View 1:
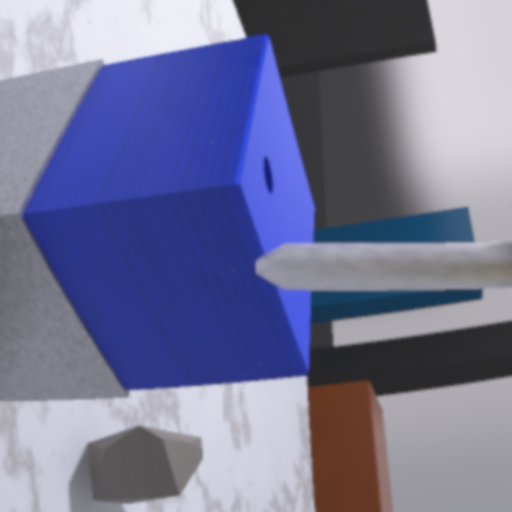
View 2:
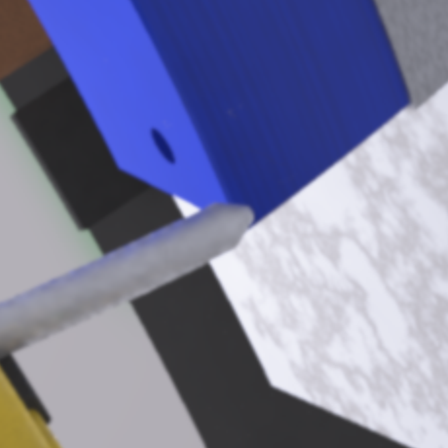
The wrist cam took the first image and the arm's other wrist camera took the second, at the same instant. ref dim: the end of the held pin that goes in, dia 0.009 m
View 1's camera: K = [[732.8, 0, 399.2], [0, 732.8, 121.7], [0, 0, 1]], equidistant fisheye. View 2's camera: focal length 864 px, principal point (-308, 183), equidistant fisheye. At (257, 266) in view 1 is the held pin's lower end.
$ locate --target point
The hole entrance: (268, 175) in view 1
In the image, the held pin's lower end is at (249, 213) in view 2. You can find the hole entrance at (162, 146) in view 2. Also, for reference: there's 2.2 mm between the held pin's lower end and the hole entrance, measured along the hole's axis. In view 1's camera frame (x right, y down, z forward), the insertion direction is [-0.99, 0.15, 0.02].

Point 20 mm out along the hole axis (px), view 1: (351, 162)
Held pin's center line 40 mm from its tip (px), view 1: (464, 265)
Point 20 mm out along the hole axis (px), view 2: (90, 195)
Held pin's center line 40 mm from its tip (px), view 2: (59, 304)
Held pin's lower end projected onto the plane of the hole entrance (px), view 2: (258, 206)
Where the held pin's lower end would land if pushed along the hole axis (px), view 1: (246, 267)

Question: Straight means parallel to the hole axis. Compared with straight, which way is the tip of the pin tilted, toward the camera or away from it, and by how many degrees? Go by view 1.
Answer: Toward the camera, 5°

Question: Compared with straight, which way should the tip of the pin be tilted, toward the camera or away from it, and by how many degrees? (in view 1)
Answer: Away from the camera, 5°

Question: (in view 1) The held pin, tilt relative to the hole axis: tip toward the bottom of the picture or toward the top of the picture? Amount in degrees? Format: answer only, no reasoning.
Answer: Up, 8°

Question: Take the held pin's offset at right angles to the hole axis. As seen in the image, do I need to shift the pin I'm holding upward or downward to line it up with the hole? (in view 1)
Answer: upward

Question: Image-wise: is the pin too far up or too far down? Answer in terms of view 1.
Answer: Too far down

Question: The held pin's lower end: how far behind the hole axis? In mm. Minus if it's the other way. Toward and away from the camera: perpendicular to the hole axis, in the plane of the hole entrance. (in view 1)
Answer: -32.7

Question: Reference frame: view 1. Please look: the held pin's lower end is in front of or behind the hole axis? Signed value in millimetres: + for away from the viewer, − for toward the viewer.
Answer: -32.7
